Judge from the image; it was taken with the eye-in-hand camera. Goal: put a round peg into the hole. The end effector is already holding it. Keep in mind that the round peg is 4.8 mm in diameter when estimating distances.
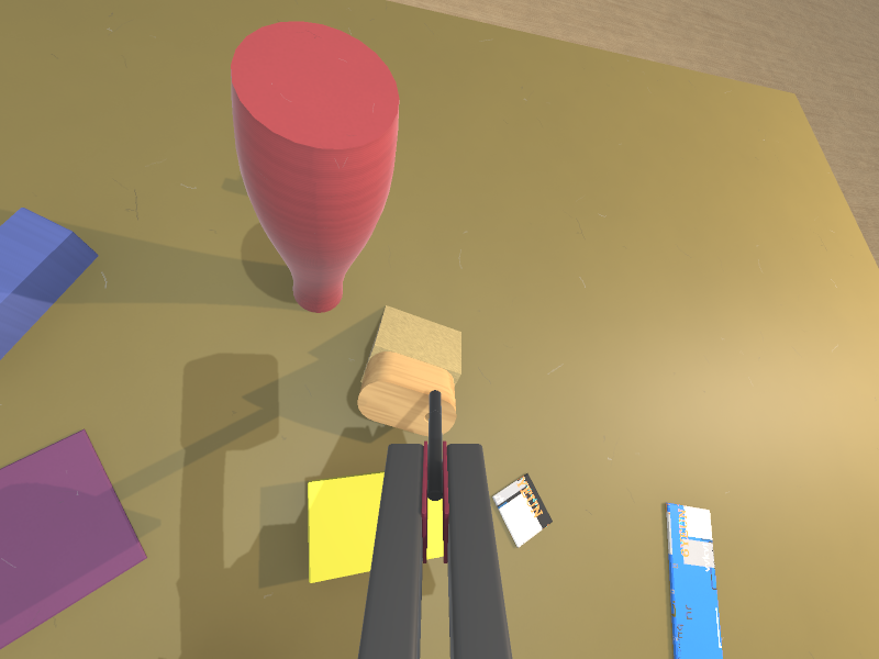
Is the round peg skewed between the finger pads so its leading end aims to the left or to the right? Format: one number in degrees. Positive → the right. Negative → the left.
0
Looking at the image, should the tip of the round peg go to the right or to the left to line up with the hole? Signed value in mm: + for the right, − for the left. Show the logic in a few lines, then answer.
Leading end at [435, 394], hole at [430, 417]
Gap along the axis ≈ 3.3 mm
Pushed straight in, it lands at [435, 389]
Its miss has a component of 4.3 px to the right
Scale that way ≈ 2.38 px/mm
Offset = 4.3 / 2.38 = 1.8 mm
Final answer: -1.8
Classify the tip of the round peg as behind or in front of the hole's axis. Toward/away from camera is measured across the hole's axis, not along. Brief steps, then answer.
Leading end at [435, 394], hole at [430, 417]
Gap along the axis ≈ 3.3 mm
Pushed straight in, it lands at [435, 389]
Its miss has a component of 28.7 px toward the viewer
Scale that way ≈ 1.85 px/mm
Offset = 28.7 / 1.85 = 15.5 mm
Final answer: In front
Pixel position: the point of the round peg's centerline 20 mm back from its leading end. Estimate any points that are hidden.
[435, 429]
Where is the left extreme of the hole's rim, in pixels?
[424, 417]
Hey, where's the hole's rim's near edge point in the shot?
[430, 413]
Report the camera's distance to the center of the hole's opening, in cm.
16.9 cm
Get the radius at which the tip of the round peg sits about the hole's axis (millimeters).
15.6
